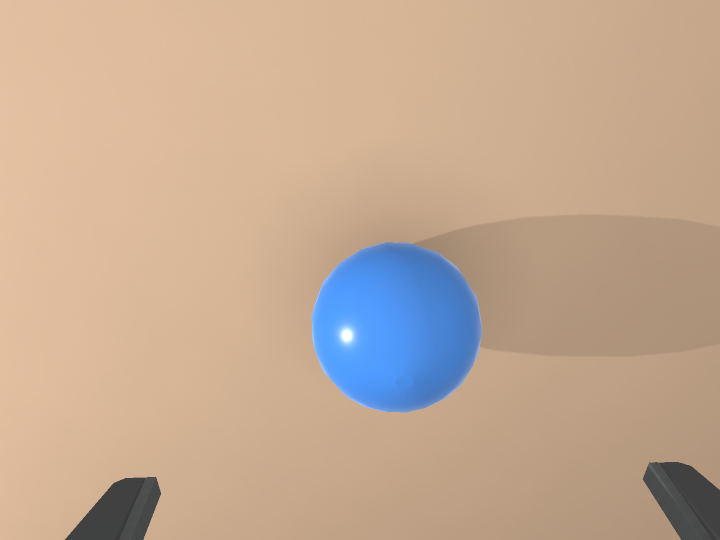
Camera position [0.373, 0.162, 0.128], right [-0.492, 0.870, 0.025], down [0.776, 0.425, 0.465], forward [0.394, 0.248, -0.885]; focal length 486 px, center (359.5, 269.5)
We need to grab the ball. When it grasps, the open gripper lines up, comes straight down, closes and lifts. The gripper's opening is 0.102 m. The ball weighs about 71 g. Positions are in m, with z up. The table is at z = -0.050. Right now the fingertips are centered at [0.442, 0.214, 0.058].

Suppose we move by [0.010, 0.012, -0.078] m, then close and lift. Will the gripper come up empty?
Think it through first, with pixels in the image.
Open fingertips: [254, 329] and [532, 322]
Their height above the table: 0.030 m
Way in: clear.
The fingers overlap it by 0.031 m from their tips.
Width at the pads: 0.060 m
Once gripped, the pads press on it head-on.
Weight: about 71 g
Center of mass: [395, 325], 0.000 m horizontally from the middle of where it's gripped
The pads can hold that.
Answer: No.
